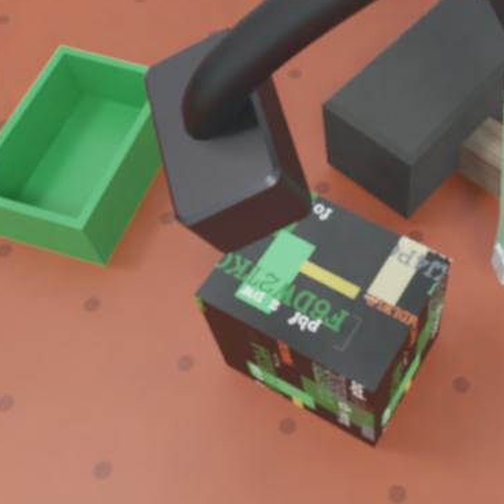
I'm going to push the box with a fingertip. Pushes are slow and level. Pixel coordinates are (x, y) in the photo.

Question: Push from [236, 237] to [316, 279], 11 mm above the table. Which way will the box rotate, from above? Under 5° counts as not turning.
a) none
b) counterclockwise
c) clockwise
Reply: c
